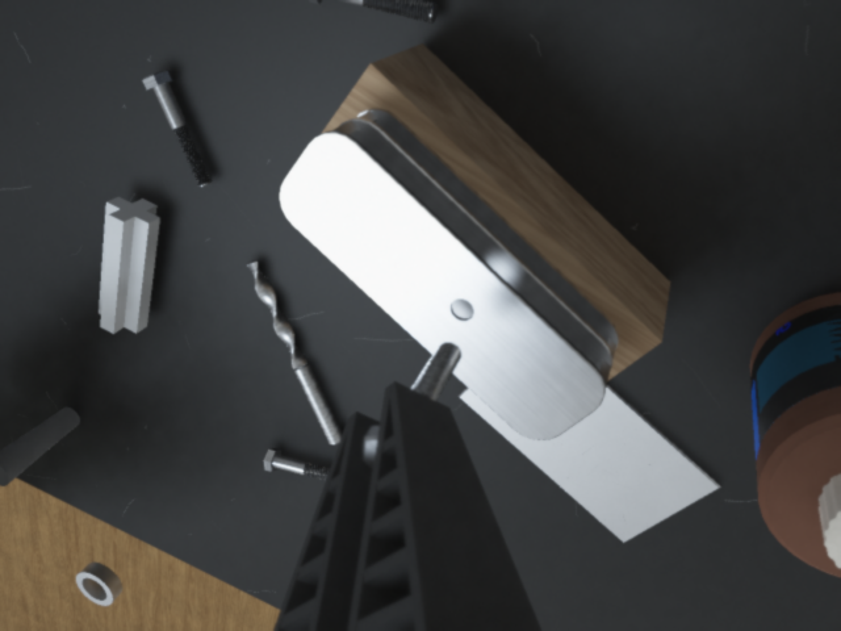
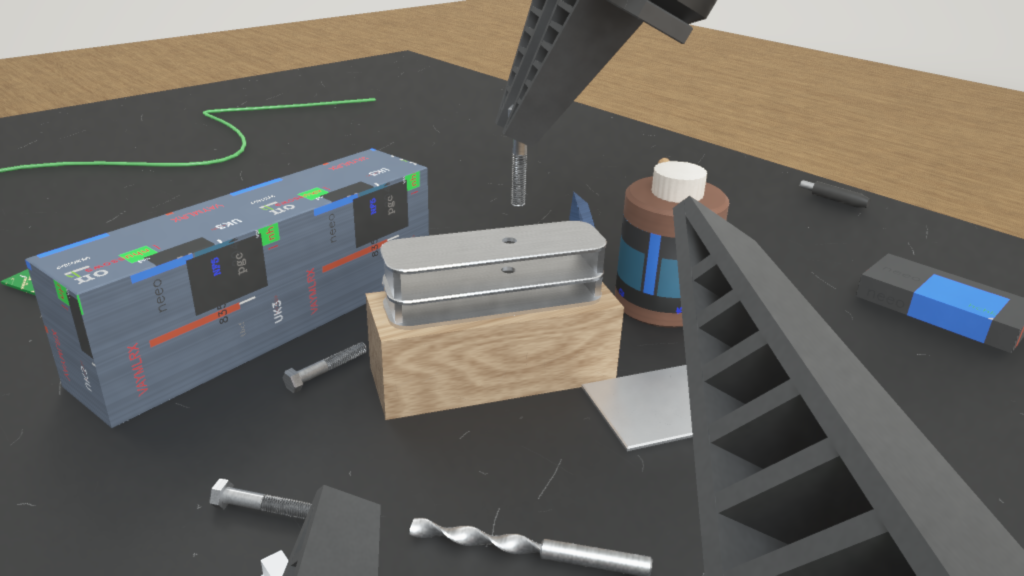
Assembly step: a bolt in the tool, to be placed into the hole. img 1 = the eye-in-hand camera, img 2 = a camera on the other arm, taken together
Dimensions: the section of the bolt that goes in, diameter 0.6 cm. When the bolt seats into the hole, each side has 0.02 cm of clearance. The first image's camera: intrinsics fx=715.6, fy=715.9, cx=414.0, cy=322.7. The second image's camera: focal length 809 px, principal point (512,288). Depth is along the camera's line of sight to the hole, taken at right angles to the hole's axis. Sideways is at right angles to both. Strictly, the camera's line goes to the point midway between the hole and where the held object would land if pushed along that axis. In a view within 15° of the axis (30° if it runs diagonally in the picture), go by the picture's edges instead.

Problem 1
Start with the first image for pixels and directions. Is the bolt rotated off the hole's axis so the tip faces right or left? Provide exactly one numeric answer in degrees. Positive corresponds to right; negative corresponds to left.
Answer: -1
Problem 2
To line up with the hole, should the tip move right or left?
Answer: left
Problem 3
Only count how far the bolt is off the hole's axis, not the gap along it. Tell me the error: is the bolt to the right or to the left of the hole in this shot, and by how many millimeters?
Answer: To the right, 3.2 millimeters
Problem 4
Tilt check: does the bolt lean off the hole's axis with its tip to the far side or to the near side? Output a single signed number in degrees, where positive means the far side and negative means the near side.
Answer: 2
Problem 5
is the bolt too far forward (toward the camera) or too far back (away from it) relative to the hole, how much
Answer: too far back, 0.9 mm
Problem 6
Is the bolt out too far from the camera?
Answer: Yes
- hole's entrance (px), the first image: (462,309)
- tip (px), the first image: (450,352)
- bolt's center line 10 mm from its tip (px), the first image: (436,373)
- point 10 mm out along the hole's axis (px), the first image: (449,328)
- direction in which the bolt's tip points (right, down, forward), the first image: [0.33, -0.44, 0.84]
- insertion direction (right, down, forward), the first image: [0.35, -0.45, 0.82]
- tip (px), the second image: (518,203)
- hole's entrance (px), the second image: (509,240)
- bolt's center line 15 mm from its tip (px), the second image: (519,169)
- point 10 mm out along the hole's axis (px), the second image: (510,219)
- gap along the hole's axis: 16.9 mm
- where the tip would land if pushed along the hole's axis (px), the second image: (516,239)
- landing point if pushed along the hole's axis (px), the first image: (470,319)
